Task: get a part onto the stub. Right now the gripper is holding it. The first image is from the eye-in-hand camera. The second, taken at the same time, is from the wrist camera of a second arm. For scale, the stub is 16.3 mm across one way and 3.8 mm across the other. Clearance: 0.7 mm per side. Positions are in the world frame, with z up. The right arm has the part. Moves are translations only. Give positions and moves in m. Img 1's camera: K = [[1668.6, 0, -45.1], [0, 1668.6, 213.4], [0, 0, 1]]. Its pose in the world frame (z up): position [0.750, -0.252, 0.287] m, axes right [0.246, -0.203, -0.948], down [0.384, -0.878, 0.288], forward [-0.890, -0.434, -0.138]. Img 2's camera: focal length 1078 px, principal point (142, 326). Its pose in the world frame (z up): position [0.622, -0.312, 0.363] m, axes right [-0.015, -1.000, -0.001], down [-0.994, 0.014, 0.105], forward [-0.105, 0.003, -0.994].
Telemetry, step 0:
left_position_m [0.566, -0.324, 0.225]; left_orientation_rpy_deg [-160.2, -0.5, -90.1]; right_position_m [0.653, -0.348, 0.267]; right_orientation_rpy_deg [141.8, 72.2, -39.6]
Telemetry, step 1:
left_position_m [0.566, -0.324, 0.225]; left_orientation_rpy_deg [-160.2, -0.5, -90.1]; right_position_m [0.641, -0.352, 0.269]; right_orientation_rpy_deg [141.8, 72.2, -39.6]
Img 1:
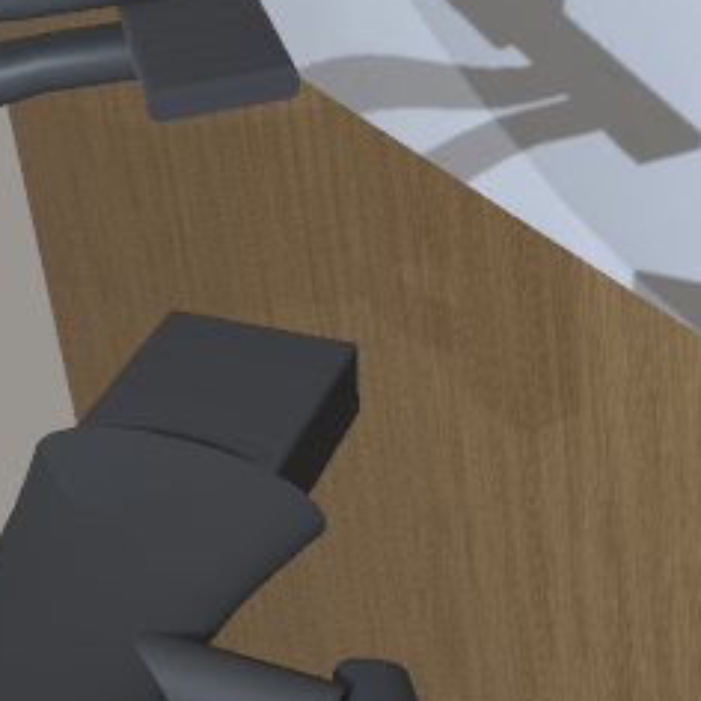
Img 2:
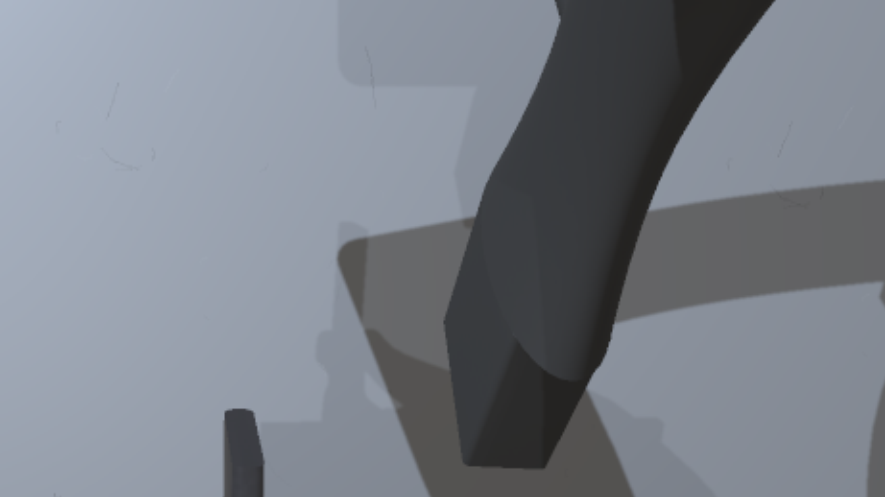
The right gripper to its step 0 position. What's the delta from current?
[0.012, 0.004, -0.002]

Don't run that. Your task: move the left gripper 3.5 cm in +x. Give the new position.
[0.601, -0.324, 0.225]

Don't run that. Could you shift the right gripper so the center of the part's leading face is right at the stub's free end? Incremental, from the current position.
[-0.006, 0.030, -0.002]
